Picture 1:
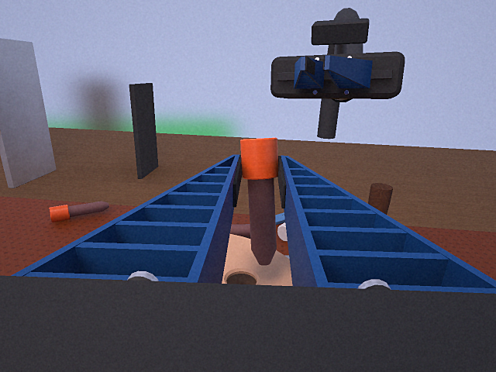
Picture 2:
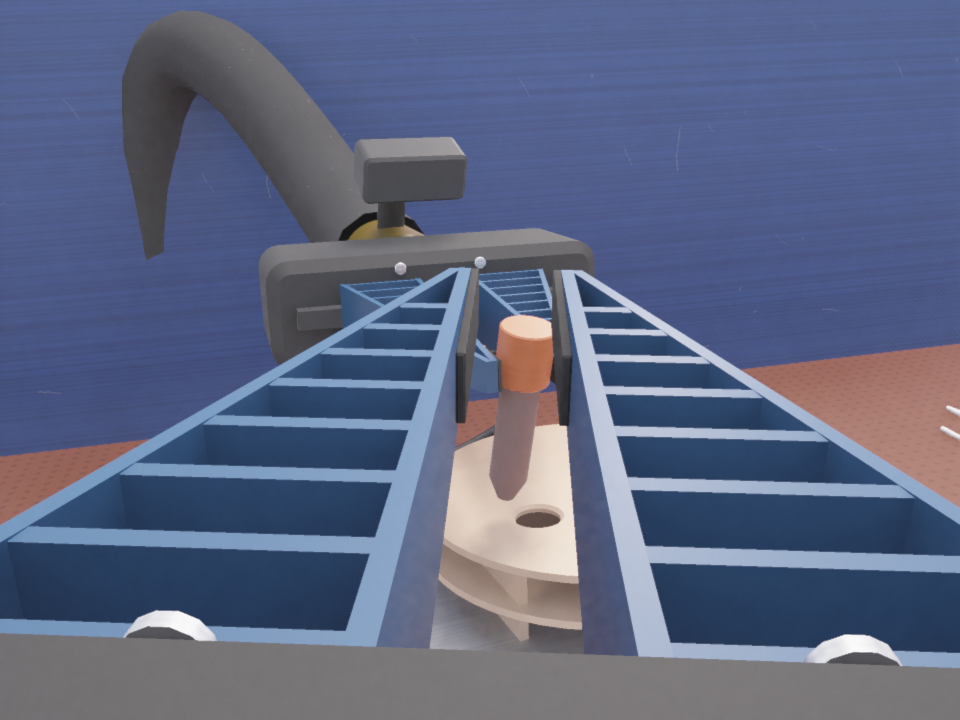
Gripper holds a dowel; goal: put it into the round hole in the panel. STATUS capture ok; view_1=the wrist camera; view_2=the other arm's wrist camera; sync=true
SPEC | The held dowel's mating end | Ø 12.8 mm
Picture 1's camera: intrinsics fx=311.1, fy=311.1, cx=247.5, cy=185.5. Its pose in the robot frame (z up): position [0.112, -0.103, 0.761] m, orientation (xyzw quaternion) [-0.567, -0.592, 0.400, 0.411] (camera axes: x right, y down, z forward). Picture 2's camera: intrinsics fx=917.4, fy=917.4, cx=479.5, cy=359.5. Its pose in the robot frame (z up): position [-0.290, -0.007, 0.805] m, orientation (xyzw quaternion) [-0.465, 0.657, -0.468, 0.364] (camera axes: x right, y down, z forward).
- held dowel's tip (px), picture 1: (264, 263)
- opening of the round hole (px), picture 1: (241, 278)
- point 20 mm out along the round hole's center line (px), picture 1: (242, 244)
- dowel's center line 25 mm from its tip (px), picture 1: (262, 215)
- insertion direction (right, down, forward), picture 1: [-0.03, 0.94, 0.34]
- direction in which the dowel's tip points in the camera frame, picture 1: [0.05, 0.99, 0.16]
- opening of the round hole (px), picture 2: (537, 515)
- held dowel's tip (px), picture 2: (505, 495)
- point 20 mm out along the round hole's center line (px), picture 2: (536, 461)
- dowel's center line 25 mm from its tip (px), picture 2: (514, 431)
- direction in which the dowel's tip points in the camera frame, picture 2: [-0.10, 0.89, 0.44]
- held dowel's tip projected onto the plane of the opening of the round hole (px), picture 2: (506, 521)
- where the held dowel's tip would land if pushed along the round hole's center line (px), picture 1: (263, 279)
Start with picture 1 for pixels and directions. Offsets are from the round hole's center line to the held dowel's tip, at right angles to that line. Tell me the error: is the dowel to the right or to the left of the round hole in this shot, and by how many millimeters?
To the right, 11 millimeters
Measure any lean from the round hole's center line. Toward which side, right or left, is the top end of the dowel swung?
left
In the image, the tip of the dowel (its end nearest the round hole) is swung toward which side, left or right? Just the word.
right
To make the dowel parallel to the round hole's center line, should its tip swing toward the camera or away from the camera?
away
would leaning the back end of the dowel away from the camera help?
no
